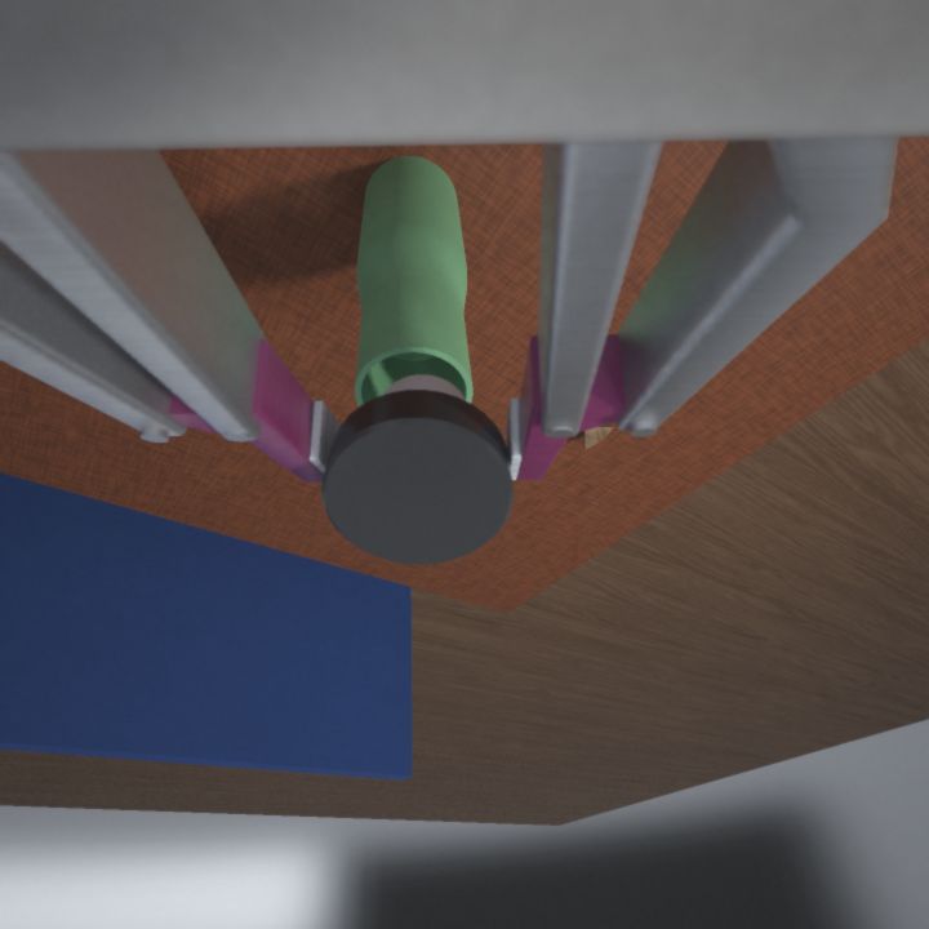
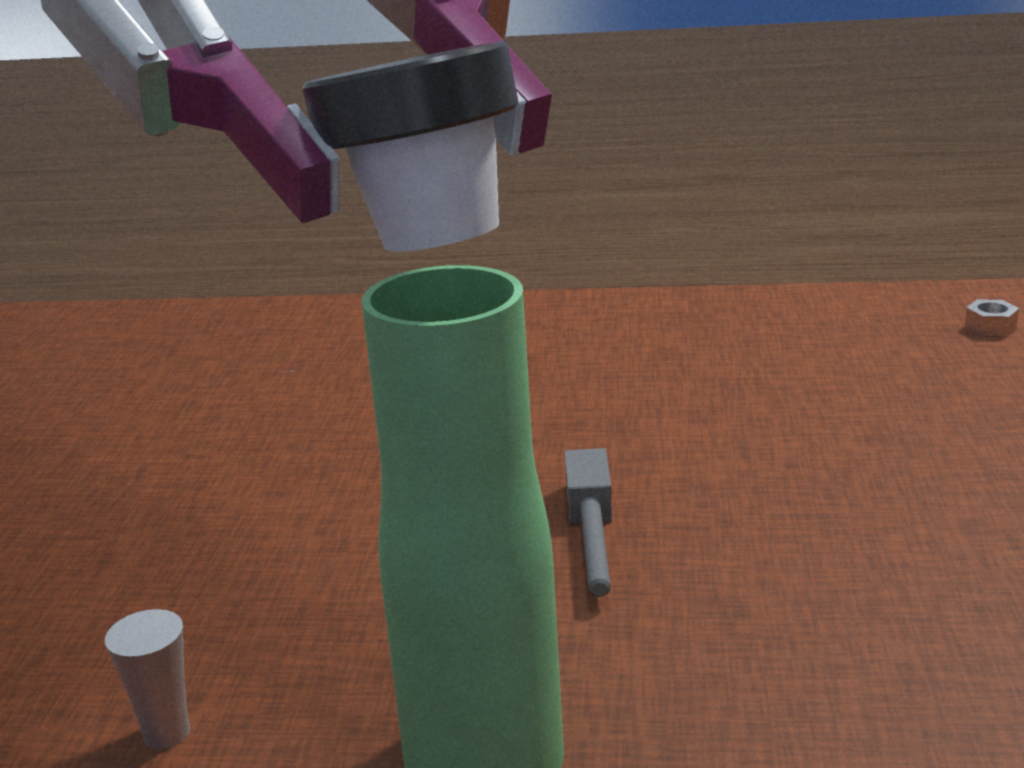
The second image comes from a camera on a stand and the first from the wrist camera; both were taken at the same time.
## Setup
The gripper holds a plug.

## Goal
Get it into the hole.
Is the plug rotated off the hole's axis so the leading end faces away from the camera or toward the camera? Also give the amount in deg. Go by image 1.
12° away
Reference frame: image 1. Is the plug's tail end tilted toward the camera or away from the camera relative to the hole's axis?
toward
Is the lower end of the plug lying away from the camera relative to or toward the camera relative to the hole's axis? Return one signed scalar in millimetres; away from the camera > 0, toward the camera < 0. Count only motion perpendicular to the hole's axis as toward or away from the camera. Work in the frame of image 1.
-3.2
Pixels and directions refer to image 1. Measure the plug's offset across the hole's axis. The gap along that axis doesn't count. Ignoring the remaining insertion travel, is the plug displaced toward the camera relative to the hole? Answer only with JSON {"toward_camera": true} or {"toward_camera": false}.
{"toward_camera": true}
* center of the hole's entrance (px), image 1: (414, 395)
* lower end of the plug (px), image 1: (423, 414)
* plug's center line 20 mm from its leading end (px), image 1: (421, 455)
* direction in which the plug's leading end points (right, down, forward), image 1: [-0.04, -0.60, 0.80]
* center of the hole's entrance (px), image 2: (442, 293)
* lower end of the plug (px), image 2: (441, 235)
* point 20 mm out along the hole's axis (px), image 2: (434, 207)
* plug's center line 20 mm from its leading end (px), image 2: (422, 146)
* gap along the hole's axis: 12.2 mm
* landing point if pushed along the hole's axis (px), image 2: (446, 287)
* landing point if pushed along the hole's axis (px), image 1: (422, 387)
